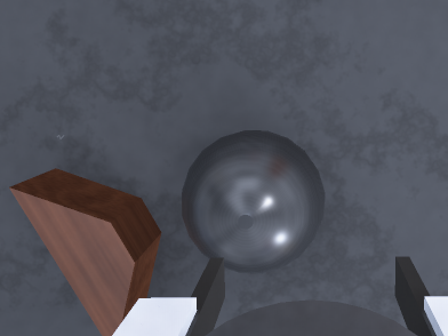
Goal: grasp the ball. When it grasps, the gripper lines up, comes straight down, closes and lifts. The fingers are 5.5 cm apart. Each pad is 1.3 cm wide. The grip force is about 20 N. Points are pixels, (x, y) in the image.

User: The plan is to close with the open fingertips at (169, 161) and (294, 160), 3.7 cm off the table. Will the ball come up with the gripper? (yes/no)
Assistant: no
